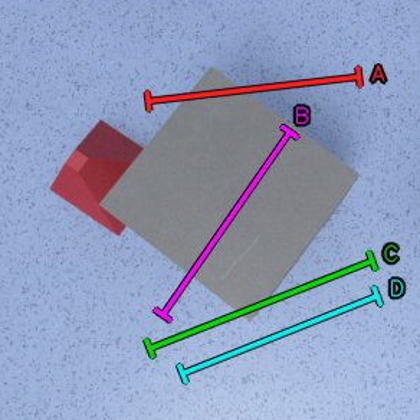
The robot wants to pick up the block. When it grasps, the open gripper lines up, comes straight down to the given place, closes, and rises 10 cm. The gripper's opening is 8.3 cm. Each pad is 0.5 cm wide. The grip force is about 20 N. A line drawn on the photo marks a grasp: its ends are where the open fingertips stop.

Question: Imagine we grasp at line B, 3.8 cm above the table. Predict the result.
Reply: It's held firmly, and lifts cleanly.
